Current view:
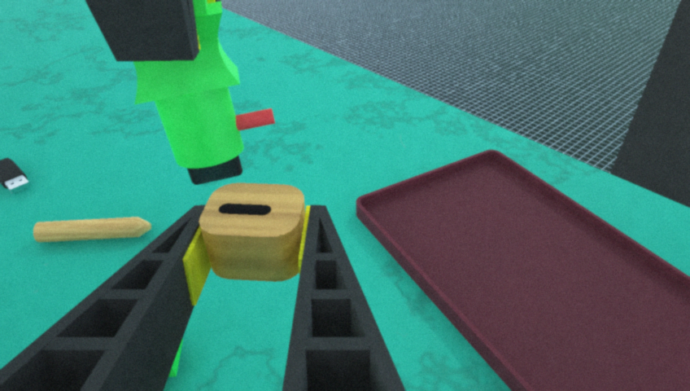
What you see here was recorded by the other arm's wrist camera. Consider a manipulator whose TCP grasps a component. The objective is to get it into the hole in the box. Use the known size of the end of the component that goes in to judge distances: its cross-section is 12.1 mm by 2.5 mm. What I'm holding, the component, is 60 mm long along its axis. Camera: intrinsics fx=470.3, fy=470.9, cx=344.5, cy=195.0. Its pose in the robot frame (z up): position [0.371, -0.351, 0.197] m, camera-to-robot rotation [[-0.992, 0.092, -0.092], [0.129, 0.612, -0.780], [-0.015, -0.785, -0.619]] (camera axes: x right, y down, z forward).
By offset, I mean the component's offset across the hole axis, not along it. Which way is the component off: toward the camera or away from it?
Toward the camera, 2 mm.
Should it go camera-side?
No.
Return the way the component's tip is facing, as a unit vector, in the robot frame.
[-0.09, 0.08, -0.99]
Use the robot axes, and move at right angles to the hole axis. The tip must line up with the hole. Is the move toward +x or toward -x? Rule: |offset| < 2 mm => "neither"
-x
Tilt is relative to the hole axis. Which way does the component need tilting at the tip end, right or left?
Left
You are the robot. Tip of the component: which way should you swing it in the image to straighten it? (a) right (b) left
b
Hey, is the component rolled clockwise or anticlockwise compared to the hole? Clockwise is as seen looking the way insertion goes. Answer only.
Anticlockwise
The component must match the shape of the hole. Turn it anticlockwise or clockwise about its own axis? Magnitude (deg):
18 degrees clockwise
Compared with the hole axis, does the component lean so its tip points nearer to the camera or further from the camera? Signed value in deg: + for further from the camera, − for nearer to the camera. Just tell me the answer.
-6
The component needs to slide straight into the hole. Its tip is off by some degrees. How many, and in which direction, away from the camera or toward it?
6 degrees, toward the camera.
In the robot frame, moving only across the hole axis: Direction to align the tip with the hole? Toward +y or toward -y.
-y
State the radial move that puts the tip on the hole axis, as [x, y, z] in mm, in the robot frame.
[-4.4, -2.7, 0.0]
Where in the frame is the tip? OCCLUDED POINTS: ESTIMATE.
[217, 177]
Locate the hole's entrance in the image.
[244, 209]
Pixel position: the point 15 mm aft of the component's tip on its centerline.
[199, 119]
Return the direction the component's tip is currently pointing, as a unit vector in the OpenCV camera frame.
[0.11, 0.82, 0.56]
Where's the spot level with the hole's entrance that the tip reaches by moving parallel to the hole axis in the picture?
[226, 217]
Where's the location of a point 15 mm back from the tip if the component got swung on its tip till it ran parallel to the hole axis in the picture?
[205, 121]
